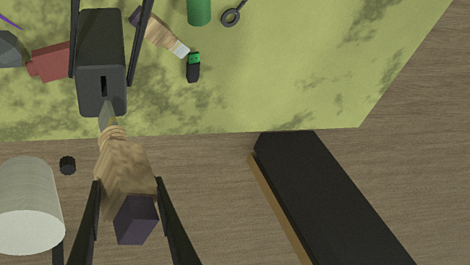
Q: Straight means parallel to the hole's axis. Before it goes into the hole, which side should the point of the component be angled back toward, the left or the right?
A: It should be angled back toward the right.
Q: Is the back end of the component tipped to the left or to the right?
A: right
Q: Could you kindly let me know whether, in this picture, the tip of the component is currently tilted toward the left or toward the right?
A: The tip is tilted toward the left.
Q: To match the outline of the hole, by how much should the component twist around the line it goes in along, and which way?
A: Anticlockwise, 22°.
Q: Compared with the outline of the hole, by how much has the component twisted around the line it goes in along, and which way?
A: Clockwise, 22°.
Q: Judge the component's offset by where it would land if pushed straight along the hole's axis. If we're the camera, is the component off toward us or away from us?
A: toward us
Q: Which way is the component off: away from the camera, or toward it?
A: toward
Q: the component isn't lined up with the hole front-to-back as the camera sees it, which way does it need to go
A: back, away from the camera
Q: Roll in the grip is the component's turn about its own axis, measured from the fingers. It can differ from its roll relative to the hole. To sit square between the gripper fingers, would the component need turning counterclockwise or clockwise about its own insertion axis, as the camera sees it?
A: Counterclockwise
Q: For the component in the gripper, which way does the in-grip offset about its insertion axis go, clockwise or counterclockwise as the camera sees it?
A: clockwise
